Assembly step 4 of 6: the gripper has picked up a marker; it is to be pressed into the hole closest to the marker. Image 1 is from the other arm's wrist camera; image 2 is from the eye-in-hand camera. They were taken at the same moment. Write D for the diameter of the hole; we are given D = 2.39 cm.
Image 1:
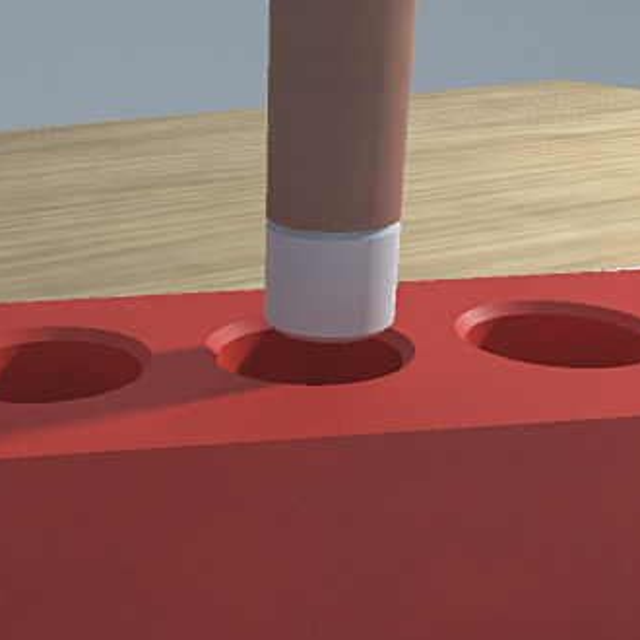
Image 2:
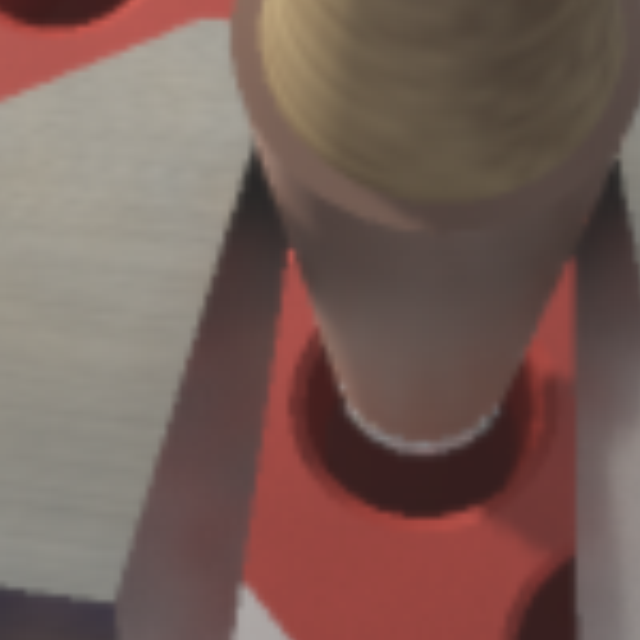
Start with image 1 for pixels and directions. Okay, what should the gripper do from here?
It's lined up and straight, so guide it straight in.
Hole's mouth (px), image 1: (309, 346)
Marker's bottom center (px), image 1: (328, 323)
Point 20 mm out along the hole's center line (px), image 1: (314, 189)
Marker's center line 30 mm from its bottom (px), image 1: (339, 71)
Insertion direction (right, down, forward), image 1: [0.02, 0.90, 0.44]
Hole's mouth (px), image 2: (424, 403)
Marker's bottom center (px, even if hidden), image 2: (423, 375)
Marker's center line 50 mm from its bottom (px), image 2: (428, 285)
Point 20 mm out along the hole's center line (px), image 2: (426, 379)
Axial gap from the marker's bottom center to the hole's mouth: 0.3 cm
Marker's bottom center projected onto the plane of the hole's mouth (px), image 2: (423, 379)
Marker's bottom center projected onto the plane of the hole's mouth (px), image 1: (327, 349)
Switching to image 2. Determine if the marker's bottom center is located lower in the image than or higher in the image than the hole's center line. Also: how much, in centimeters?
Higher, 0.3 cm
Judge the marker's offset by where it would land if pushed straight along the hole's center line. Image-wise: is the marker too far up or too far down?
Too far up
